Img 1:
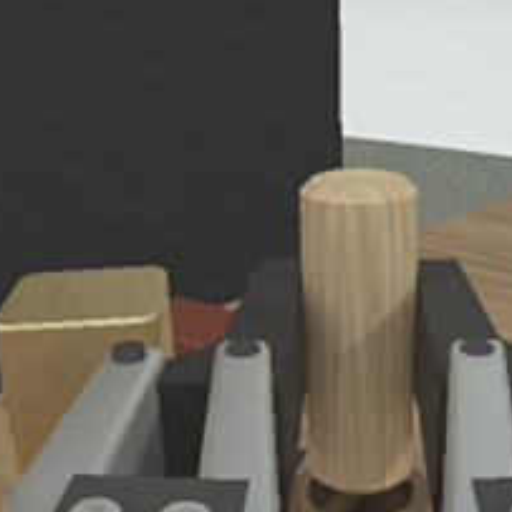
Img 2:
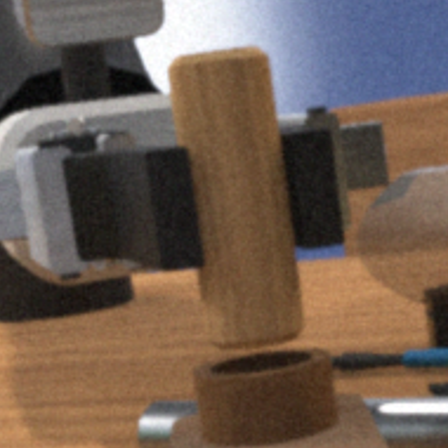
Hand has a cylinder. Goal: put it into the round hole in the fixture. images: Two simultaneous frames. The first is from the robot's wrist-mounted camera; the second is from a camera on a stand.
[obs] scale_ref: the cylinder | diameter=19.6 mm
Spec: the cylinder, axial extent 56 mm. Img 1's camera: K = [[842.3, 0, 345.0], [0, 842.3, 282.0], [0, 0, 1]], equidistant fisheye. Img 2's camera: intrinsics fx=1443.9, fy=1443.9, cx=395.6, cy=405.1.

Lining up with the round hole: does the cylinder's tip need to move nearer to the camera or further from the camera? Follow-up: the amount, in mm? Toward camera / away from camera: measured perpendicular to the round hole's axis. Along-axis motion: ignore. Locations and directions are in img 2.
0 mm
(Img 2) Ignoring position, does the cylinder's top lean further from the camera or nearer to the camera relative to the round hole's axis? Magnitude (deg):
0°
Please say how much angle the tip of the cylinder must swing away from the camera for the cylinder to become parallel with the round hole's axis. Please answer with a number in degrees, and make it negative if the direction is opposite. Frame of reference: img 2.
0
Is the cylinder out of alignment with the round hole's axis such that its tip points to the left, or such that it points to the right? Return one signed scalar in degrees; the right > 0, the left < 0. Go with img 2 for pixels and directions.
0
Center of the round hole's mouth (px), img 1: (360, 491)
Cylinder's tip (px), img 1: (360, 472)
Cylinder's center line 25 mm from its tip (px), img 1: (360, 351)
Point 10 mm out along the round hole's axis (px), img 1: (359, 446)
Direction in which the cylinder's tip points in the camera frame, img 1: [0.01, 0.95, 0.32]
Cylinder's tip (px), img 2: (257, 342)
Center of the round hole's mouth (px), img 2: (261, 362)
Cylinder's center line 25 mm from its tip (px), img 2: (239, 215)
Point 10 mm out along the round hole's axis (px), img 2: (254, 312)
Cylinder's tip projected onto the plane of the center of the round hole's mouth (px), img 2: (260, 362)
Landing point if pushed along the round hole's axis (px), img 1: (360, 490)
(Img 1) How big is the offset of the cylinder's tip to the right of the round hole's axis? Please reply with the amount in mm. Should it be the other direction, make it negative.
0
